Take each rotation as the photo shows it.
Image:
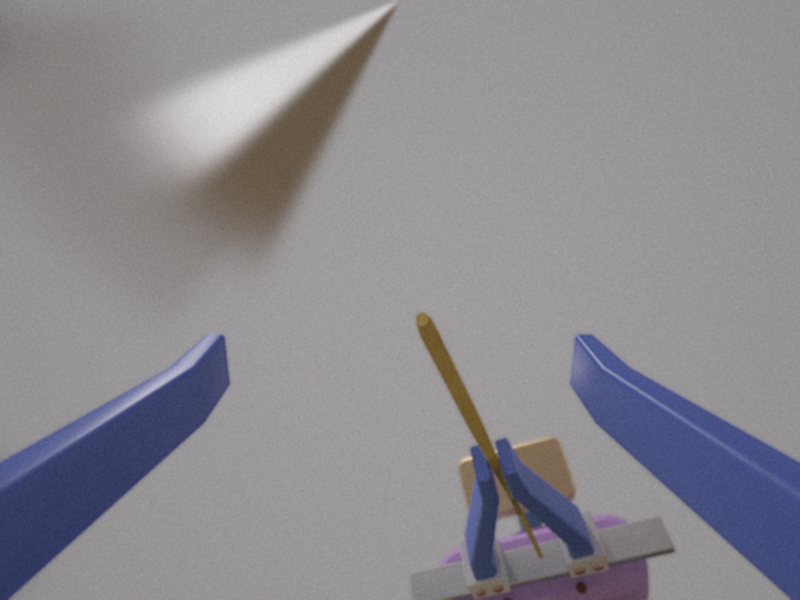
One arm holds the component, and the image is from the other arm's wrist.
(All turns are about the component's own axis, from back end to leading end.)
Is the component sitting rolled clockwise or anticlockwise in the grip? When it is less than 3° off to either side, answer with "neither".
anticlockwise
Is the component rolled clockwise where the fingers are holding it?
no
